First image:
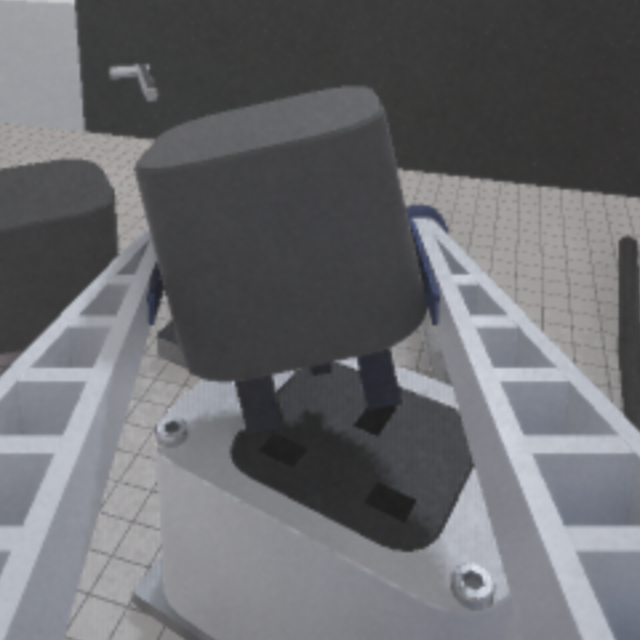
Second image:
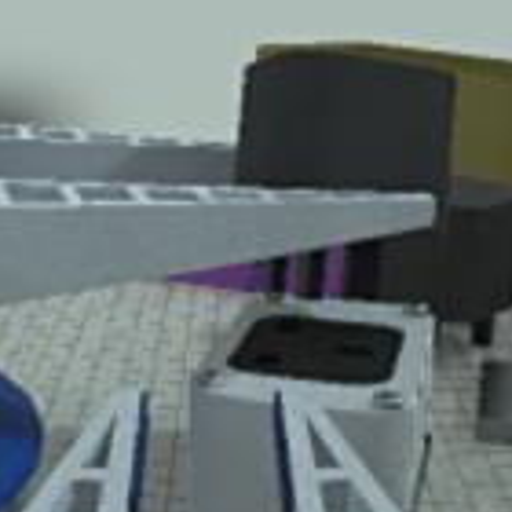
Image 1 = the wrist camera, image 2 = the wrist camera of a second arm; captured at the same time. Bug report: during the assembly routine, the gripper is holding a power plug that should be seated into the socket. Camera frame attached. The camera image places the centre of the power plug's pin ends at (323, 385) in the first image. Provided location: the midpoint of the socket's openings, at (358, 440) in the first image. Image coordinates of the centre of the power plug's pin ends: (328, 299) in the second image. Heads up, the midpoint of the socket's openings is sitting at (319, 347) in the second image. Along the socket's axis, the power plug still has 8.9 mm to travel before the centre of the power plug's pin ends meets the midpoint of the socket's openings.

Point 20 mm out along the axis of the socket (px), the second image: (324, 262)
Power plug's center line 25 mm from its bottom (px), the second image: (338, 191)
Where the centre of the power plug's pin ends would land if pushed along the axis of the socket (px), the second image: (326, 336)
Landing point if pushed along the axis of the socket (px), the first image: (323, 424)
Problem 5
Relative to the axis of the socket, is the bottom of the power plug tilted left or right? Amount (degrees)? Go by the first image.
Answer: 13° right
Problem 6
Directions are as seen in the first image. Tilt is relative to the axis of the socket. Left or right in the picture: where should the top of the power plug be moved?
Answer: Right
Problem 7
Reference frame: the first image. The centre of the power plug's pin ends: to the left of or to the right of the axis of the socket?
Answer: Left
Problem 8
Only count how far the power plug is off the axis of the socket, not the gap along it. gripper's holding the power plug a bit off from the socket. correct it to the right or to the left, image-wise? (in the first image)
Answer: to the right
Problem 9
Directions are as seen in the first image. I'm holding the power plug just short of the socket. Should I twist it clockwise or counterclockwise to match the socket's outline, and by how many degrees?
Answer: Clockwise, 32 degrees.
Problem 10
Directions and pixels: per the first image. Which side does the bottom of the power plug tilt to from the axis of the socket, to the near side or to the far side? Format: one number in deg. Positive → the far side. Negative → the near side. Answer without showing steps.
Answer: -7
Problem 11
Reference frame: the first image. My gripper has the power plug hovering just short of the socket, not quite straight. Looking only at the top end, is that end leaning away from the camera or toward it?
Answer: Away from the camera.
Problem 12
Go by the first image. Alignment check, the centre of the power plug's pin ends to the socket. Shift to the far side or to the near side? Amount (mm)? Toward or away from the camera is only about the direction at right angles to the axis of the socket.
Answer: 4 mm to the near side
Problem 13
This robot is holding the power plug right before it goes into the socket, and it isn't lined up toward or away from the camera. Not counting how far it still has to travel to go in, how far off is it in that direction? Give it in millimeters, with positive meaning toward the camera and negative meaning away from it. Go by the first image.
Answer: -4 mm
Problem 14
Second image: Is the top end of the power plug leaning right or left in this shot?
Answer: Right.
